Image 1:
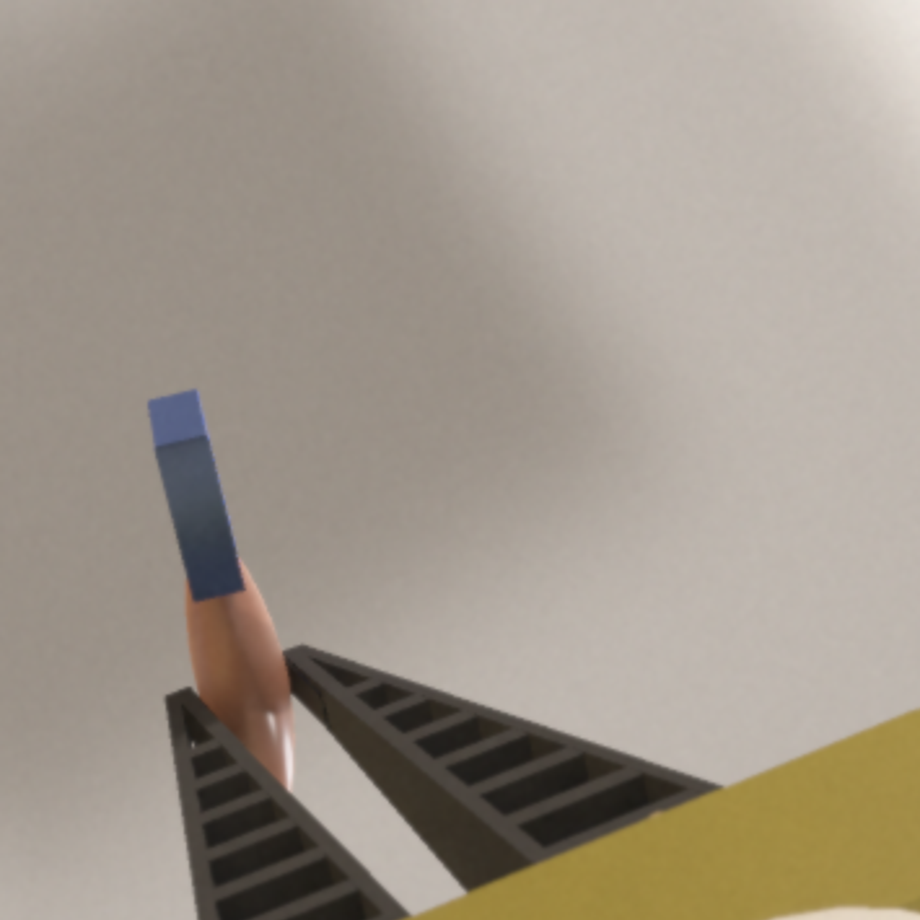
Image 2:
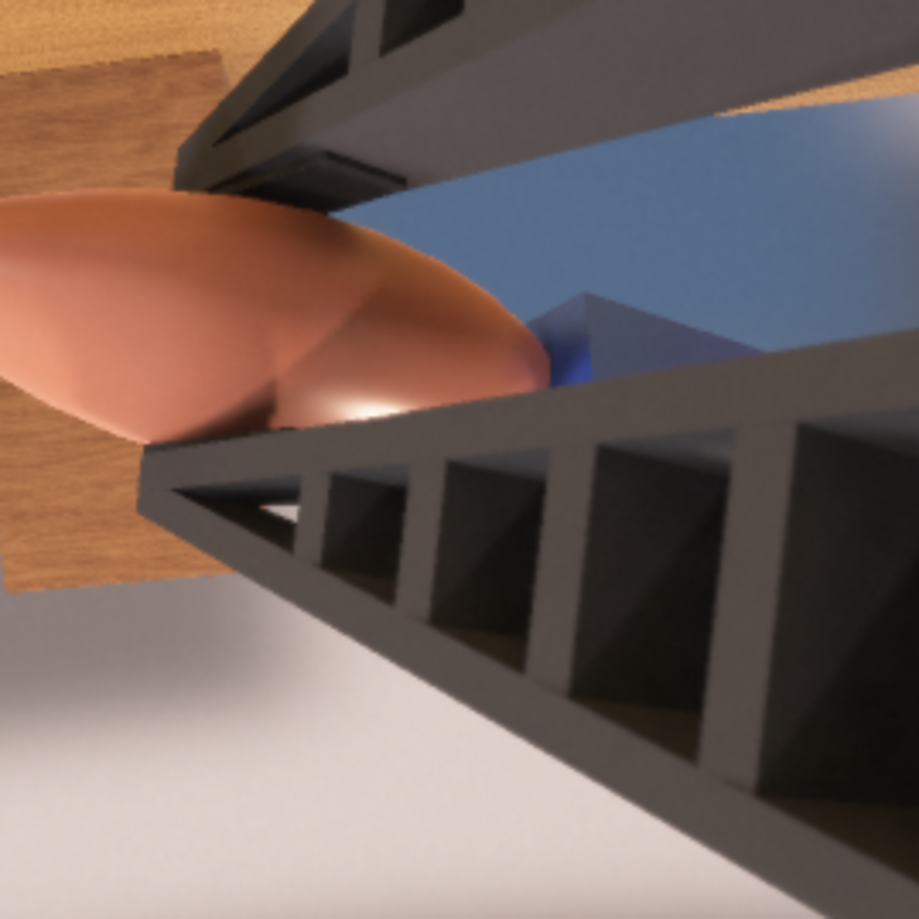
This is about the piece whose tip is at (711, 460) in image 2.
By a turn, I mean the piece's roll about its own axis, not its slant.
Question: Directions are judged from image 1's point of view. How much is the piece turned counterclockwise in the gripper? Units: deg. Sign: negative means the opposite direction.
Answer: -16
